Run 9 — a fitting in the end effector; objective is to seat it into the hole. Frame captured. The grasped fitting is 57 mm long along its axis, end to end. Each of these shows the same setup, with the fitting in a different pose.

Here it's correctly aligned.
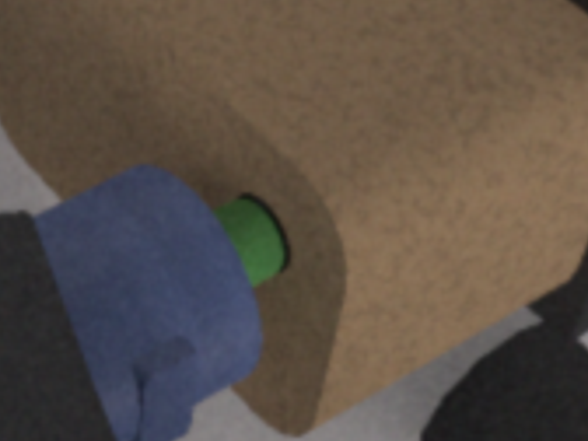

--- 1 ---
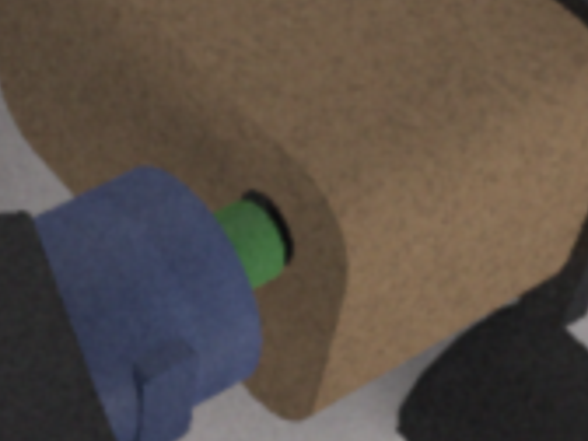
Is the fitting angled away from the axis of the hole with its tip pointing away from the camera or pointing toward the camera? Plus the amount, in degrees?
0°
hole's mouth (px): (266, 228)

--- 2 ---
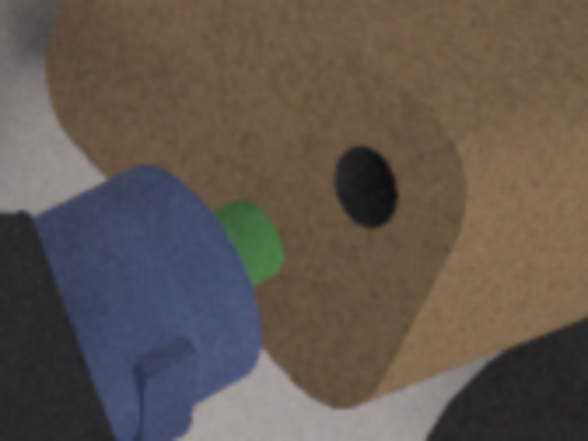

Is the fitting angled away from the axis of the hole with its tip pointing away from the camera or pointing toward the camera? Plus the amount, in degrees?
toward, 12°

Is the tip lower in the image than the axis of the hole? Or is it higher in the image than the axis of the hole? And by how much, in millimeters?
lower, 1.4 mm
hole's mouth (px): (365, 187)

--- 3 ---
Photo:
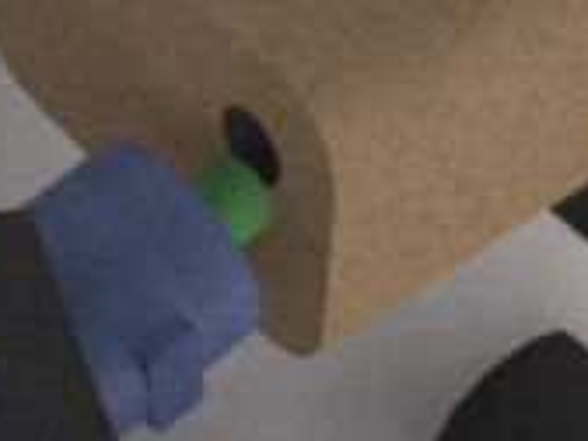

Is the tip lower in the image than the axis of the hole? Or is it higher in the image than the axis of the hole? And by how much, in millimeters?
lower, 2.7 mm
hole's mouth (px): (250, 145)

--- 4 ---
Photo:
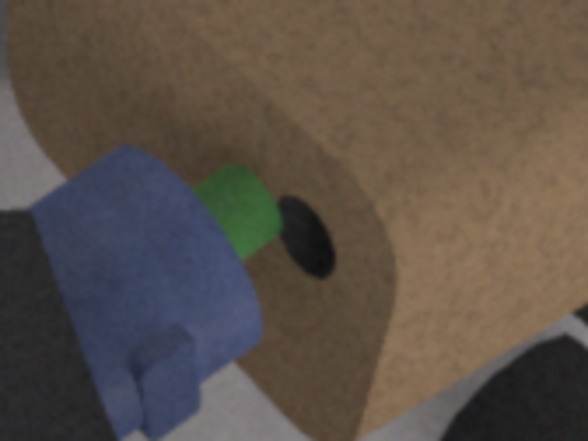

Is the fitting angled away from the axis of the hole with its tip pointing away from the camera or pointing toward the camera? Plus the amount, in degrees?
toward, 7°

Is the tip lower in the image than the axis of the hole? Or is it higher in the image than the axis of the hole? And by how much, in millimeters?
higher, 4.8 mm
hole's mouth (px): (304, 237)

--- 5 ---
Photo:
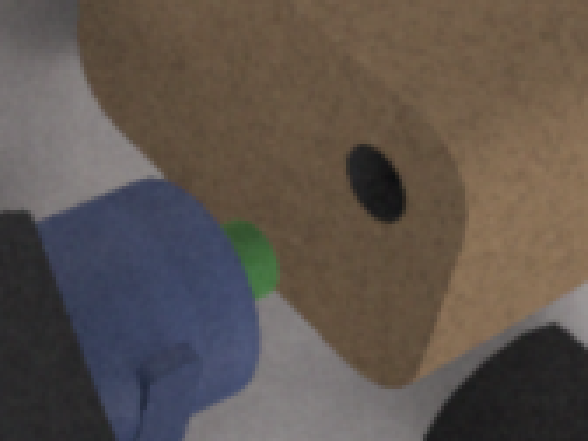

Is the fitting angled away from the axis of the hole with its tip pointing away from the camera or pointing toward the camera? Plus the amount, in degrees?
away, 4°

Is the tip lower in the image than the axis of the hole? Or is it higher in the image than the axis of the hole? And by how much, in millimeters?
lower, 0.8 mm
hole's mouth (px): (375, 183)

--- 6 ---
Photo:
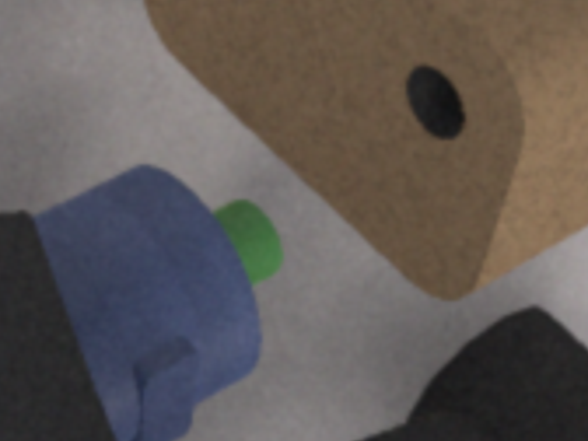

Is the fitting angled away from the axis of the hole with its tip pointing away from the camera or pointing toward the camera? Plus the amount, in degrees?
0°

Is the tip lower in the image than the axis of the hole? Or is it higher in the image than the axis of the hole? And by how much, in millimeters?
lower, 3.1 mm
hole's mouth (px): (434, 102)

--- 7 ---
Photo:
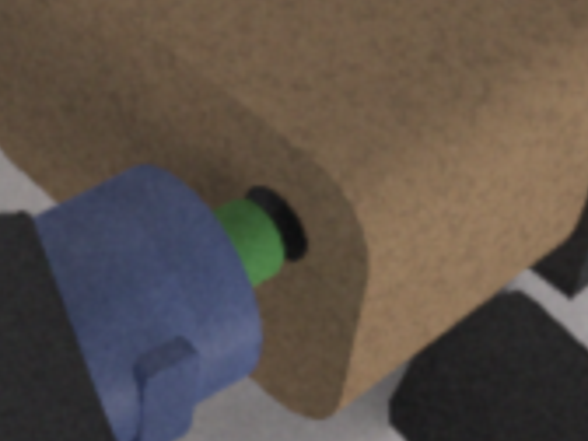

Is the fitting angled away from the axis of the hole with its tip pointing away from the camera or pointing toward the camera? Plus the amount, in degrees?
toward, 1°

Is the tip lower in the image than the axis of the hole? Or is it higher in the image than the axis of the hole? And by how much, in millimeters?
higher, 0.1 mm
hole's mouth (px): (275, 223)
